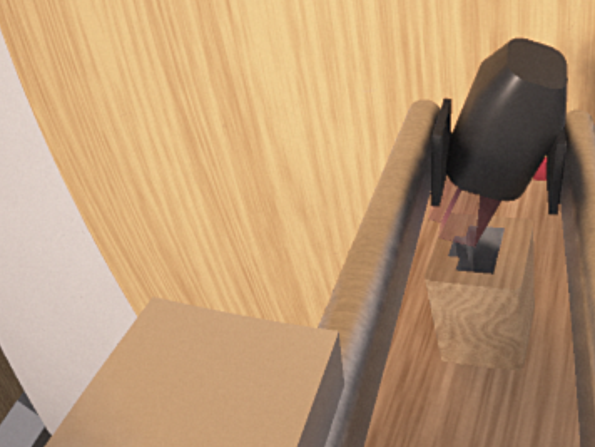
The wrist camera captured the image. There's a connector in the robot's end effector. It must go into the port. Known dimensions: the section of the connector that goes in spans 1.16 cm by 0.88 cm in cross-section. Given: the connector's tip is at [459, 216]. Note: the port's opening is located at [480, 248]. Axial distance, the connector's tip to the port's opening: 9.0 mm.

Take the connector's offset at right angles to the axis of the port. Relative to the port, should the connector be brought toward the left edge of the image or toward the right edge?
It should be brought toward the right edge.

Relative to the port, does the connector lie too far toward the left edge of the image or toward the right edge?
It lies too far toward the left edge.

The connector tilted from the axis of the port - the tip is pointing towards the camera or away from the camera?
away

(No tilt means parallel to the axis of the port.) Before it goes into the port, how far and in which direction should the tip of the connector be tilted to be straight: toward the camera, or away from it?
14° toward the camera

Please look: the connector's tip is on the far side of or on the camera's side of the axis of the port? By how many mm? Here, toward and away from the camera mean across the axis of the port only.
0 mm

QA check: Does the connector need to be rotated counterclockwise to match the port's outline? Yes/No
No

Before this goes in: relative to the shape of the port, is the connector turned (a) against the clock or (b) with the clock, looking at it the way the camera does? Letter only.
a

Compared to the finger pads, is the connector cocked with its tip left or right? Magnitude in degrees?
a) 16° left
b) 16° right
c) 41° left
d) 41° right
a
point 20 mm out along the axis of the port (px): [472, 166]
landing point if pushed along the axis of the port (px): [463, 251]
